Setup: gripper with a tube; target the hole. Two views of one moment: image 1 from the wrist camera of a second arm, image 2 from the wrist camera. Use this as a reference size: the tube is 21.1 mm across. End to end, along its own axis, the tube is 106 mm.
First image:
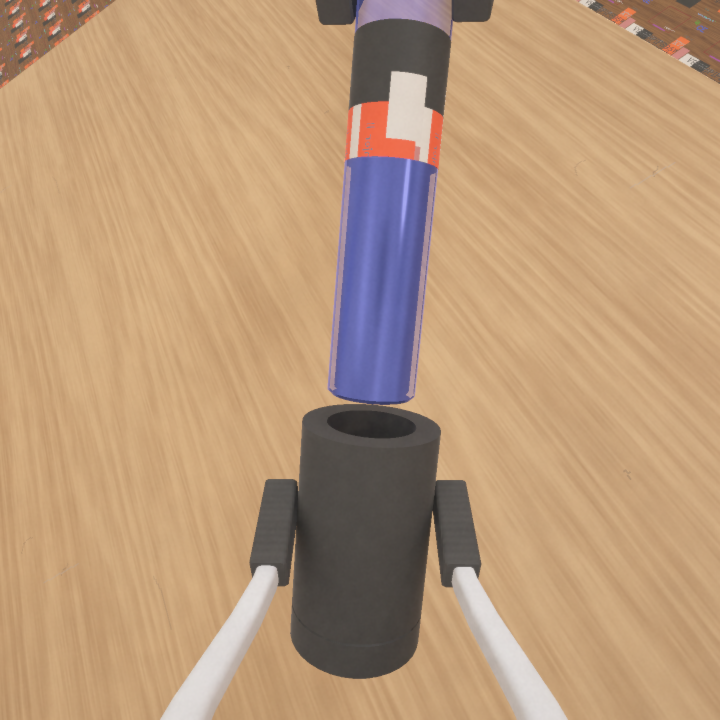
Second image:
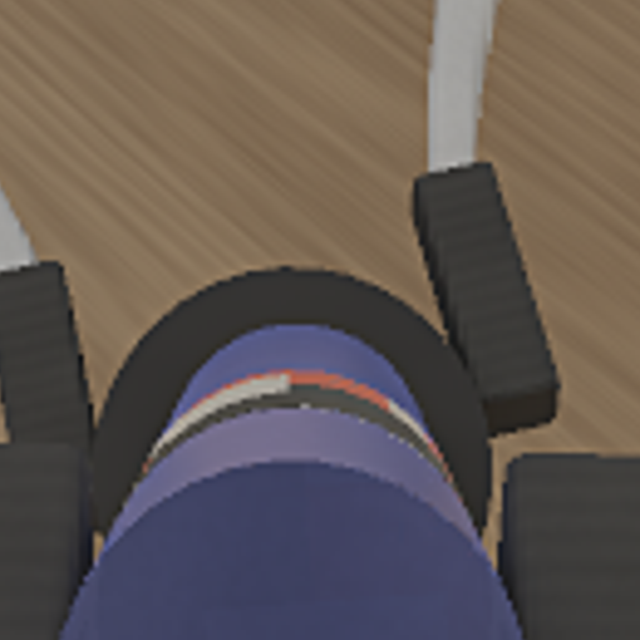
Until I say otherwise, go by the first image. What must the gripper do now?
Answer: Tilt the tube's tail end 2° to the near side, pivoting on its tip. Shift the tube 1 mm right and 2 mm to the far side. Then guide it straight in.
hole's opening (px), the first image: [371, 423]
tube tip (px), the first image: [370, 395]
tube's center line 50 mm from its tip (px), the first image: [390, 180]
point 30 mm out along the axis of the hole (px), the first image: [381, 301]
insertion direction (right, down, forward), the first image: [-0.08, 0.98, 0.20]
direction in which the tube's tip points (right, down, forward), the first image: [-0.09, 0.98, 0.16]
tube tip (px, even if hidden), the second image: [297, 453]
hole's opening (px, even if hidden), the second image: [292, 469]
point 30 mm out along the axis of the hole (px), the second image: [290, 497]
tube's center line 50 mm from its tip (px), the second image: [295, 535]
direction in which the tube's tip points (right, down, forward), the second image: [0.00, 0.13, 0.99]
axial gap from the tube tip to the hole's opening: 8 mm
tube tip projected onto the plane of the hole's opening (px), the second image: [297, 447]
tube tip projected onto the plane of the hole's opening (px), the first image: [368, 425]
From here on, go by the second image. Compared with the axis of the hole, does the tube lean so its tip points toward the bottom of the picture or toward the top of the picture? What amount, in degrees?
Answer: up, 2°
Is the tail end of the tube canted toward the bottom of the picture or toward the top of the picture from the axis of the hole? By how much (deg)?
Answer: down, 2°
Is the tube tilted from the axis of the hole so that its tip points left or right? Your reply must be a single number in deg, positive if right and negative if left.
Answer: 0
